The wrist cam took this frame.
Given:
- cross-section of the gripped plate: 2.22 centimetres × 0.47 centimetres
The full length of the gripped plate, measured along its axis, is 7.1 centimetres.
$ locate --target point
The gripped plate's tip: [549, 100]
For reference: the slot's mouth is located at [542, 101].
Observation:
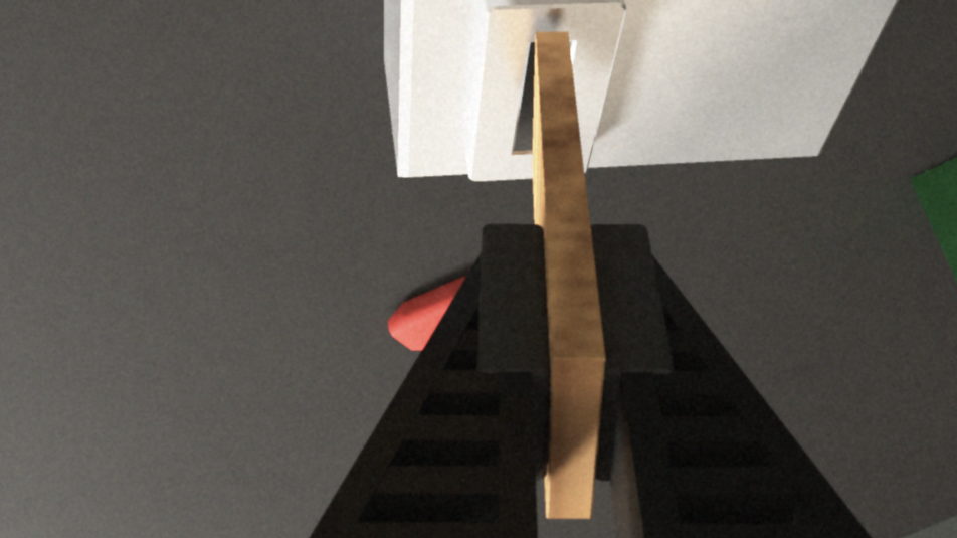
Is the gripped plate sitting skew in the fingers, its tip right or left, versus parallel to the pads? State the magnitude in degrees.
0°

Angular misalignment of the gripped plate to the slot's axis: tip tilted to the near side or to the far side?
far side

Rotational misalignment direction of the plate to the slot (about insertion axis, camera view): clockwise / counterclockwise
counterclockwise

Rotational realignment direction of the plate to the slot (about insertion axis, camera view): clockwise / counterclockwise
clockwise

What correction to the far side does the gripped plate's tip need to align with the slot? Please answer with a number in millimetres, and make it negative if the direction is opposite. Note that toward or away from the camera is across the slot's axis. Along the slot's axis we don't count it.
+5.2

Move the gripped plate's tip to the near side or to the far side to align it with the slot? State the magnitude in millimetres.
5.2 mm to the far side

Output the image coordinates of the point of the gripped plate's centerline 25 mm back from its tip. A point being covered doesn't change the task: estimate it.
[555, 190]

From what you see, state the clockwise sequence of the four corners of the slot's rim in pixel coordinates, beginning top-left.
[530, 44], [573, 43], [551, 151], [514, 153]

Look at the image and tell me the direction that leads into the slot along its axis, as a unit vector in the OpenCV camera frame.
[-0.14, -0.82, 0.55]

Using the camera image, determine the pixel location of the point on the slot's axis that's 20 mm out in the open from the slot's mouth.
[564, 200]

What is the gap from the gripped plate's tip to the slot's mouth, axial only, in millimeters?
5.0

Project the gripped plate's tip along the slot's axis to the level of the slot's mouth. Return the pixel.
[544, 76]
